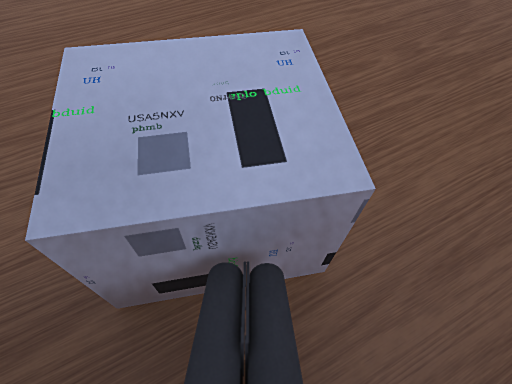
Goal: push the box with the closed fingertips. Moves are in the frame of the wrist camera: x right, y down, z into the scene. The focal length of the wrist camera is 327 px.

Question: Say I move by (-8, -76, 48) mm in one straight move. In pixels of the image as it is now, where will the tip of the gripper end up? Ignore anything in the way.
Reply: (233, 118)

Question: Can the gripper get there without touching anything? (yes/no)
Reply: no

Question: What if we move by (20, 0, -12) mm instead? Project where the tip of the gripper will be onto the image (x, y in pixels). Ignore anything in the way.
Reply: (302, 294)

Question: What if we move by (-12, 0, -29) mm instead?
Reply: (203, 312)
